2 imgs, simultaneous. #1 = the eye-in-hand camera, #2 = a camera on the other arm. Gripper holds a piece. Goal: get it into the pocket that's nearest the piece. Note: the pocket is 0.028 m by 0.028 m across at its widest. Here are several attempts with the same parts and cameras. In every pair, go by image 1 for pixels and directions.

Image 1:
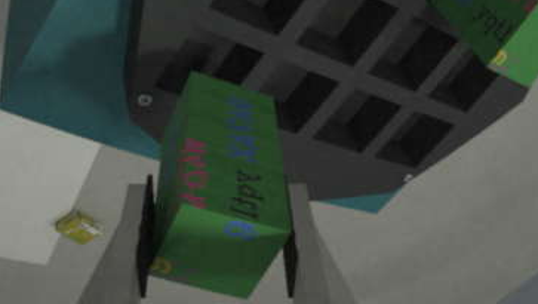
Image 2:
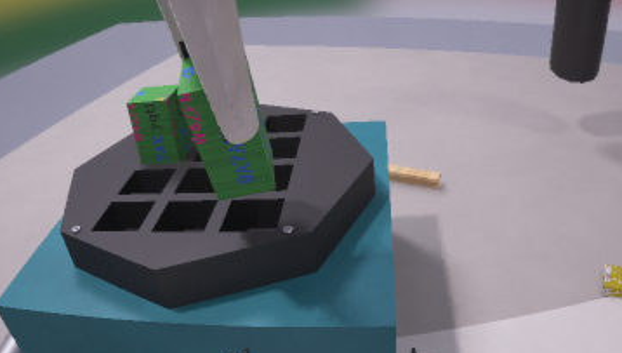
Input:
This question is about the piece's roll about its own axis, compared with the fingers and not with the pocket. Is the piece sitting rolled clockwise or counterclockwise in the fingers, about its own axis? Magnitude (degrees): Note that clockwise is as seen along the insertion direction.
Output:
clockwise, 21°

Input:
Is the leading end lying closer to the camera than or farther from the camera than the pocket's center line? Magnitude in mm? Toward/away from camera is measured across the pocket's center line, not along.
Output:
closer, 0.7 mm
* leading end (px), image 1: (217, 117)
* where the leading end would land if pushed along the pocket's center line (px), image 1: (202, 70)
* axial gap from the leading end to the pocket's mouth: 23.4 mm

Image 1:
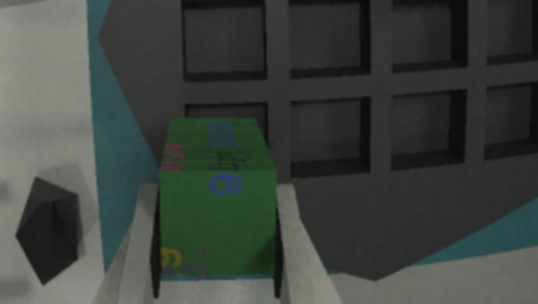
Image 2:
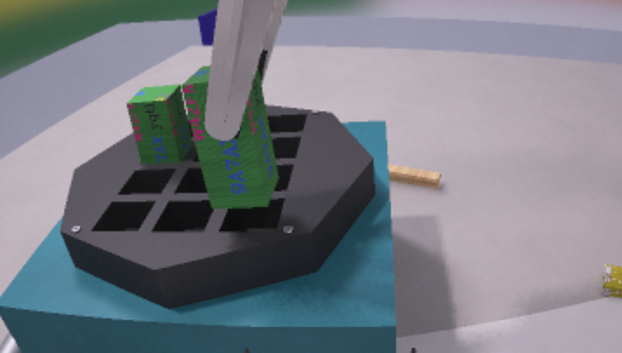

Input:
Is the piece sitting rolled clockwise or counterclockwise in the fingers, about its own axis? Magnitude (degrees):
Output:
0°

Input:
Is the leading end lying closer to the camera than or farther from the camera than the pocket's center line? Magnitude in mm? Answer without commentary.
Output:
farther, 0.5 mm
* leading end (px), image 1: (213, 157)
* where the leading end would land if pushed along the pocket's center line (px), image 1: (213, 144)
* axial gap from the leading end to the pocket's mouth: 15.3 mm
